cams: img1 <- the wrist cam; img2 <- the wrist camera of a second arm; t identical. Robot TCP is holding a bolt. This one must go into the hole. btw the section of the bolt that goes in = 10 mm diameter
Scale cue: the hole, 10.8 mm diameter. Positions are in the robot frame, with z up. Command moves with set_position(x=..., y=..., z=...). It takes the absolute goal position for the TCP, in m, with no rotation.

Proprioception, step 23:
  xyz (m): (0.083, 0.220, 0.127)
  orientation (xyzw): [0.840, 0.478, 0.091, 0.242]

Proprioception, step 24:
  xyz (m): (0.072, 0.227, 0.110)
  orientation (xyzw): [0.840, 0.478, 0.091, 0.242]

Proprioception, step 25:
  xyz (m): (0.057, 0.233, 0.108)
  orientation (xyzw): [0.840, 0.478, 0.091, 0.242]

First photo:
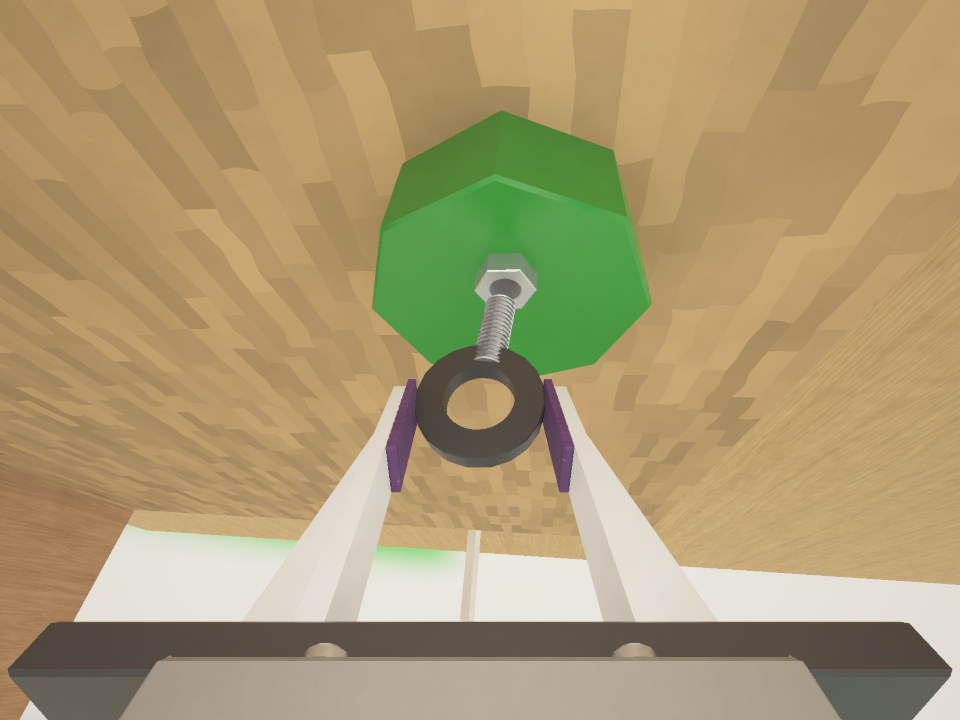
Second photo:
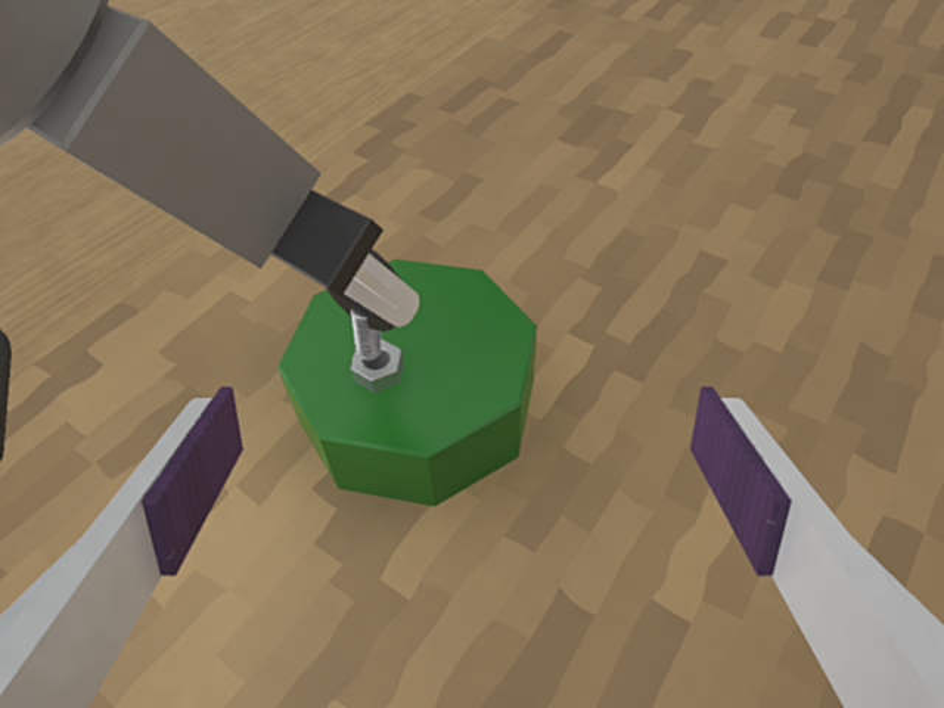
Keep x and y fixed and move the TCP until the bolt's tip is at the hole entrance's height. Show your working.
Now at (0.057, 0.233, 0.108)
Move by (0.000, 0.000, -0.009)
x: 0.057 + 0.000 = 0.057
y: 0.233 + 0.000 = 0.233
z: 0.108 - 0.009 = 0.099
Answer: set_position(x=0.057, y=0.233, z=0.099)
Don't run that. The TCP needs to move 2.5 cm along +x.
set_position(x=0.082, y=0.233, z=0.108)
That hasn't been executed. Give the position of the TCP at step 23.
(0.083, 0.220, 0.127)
